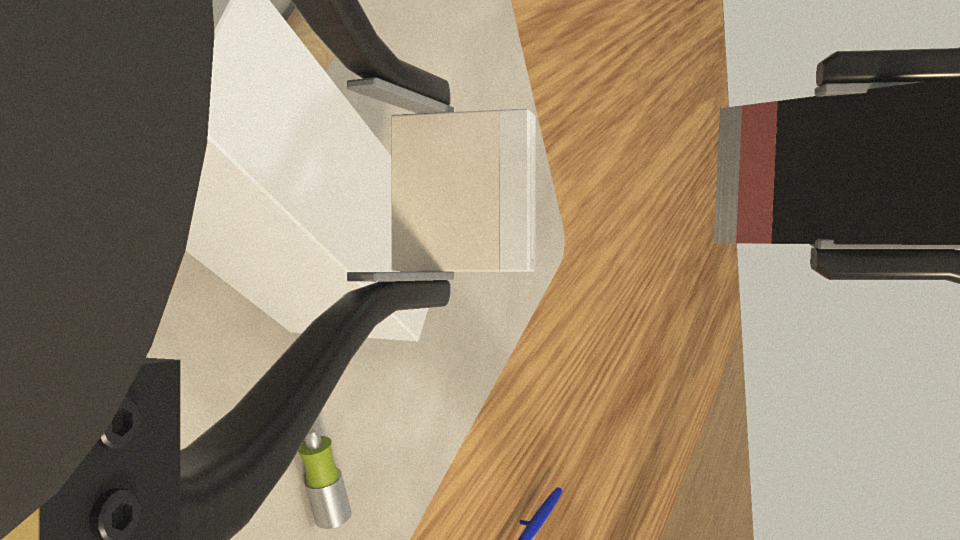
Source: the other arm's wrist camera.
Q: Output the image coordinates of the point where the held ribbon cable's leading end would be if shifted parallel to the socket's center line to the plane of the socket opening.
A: (534, 180)
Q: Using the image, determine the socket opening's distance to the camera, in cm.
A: 14.2 cm
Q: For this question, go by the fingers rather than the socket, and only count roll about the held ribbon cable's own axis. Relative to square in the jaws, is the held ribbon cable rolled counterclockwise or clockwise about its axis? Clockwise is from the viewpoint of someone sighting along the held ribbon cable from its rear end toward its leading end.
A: Clockwise
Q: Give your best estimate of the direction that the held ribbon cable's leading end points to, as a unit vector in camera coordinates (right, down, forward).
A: [-0.66, -0.03, 0.75]
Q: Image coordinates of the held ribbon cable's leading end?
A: (717, 175)
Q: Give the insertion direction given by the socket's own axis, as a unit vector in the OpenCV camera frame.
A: [-0.97, 0.00, 0.24]
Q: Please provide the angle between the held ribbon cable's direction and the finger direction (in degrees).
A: 42
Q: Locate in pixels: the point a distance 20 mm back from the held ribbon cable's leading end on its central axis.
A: (839, 168)
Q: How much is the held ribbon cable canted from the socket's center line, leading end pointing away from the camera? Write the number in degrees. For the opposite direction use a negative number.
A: 35
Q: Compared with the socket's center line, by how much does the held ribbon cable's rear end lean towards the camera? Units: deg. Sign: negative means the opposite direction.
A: 35
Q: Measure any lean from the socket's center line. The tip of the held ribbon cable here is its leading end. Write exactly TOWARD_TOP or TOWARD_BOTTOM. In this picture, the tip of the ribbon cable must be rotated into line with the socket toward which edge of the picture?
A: TOWARD_TOP
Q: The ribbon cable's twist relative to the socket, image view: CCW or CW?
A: CW
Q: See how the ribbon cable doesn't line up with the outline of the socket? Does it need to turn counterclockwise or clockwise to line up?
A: counterclockwise
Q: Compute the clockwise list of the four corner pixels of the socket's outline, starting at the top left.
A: (532, 123), (533, 124), (533, 258), (532, 258)
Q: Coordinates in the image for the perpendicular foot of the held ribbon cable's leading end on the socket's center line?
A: (717, 187)
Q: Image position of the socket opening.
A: (532, 191)
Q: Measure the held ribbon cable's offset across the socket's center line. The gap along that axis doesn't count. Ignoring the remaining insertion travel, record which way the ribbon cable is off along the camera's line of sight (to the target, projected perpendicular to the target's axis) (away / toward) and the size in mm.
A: Away, 1.8 mm
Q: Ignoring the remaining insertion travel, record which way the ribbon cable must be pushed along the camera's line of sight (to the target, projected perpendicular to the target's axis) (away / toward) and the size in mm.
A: Toward, 1.8 mm
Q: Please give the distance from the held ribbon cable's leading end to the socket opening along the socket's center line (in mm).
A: 29.8
